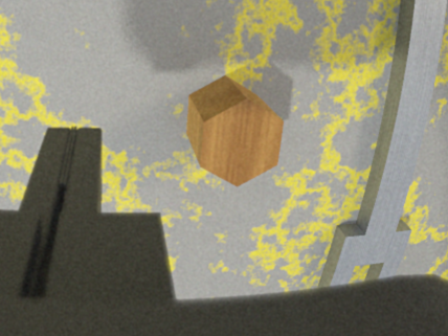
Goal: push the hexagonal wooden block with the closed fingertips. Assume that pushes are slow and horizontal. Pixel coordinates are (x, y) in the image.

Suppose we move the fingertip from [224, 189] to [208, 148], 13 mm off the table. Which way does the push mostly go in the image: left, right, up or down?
up

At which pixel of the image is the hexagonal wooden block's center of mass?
[231, 128]

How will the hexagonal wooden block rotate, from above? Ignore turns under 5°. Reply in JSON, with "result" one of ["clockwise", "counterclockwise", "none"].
{"result": "clockwise"}
